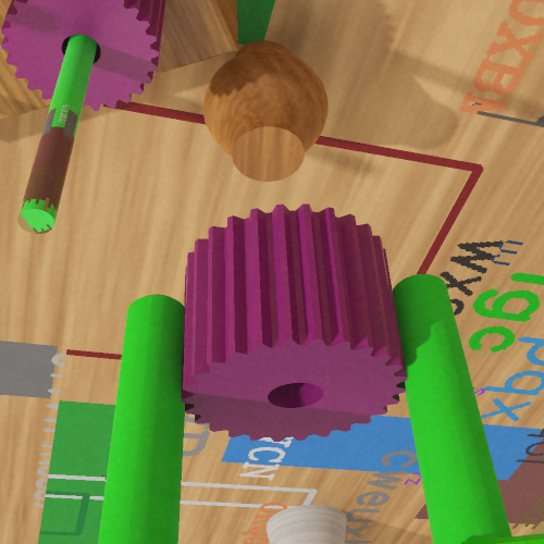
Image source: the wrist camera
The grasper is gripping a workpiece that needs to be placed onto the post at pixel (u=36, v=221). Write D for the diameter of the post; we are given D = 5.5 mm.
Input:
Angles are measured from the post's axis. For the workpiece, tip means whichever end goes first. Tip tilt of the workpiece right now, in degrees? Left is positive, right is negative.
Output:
+2°
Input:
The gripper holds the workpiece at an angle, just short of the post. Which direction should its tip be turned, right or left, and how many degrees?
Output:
Right, 2 degrees
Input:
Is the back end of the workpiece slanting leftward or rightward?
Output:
It slants rightward.
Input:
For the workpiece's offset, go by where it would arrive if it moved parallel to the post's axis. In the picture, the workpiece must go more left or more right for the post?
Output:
More left
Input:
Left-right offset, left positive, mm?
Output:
-38.6 mm
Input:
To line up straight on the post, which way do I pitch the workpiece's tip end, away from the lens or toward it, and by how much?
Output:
Away from the lens, 7°
